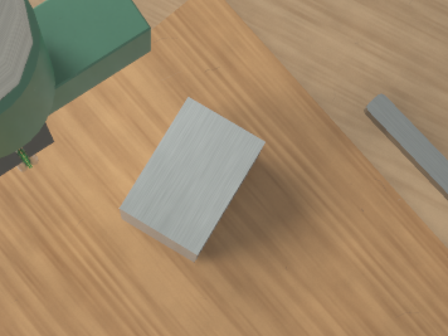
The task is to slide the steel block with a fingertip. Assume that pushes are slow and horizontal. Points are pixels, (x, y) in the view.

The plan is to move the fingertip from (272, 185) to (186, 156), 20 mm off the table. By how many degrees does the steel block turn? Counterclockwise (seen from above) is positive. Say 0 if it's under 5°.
39
